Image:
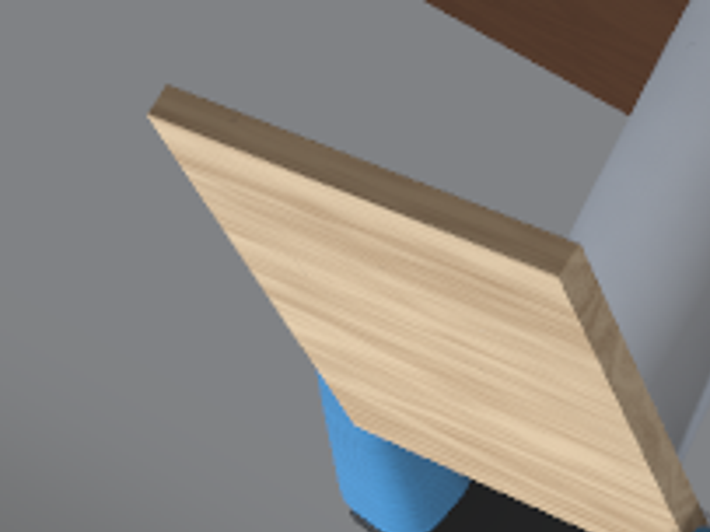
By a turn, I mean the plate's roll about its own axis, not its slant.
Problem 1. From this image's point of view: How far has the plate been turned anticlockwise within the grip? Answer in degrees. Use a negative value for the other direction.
9
